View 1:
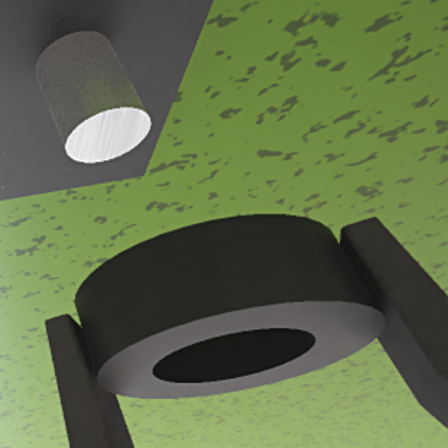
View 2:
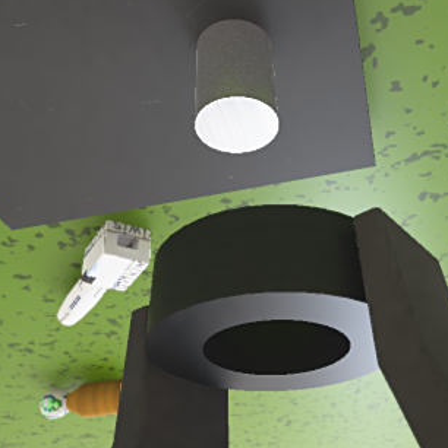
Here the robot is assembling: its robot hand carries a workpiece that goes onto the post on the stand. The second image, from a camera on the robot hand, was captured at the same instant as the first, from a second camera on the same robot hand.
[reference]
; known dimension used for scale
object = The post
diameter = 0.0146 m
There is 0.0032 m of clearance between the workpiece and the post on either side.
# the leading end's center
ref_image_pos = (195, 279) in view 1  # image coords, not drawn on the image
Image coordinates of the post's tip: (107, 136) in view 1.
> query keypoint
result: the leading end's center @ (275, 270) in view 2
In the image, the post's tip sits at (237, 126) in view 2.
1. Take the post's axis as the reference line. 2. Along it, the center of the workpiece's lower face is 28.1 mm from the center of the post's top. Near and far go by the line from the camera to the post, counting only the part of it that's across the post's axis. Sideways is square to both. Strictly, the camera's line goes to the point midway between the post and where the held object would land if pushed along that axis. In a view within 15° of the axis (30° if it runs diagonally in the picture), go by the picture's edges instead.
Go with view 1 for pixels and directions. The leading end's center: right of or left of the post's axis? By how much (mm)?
Right, 2.8 mm
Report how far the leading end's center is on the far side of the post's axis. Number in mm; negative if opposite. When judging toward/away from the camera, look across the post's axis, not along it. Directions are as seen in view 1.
4.7
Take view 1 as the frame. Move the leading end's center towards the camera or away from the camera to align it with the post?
Towards
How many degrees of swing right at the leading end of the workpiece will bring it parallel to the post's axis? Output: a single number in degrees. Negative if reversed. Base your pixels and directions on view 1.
-2
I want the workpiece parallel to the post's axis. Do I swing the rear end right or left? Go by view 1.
Right
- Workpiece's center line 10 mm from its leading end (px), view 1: (222, 339)
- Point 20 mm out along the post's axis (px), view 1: (150, 230)
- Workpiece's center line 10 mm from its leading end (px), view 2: (276, 331)
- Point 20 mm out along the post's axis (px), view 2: (240, 220)
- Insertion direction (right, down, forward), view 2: [-0.09, -0.81, 0.58]
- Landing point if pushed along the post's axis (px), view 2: (266, 132)
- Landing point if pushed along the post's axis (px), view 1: (129, 142)
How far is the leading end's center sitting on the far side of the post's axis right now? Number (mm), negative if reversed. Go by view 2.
2.1
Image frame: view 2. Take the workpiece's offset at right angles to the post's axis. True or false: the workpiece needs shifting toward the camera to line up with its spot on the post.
True
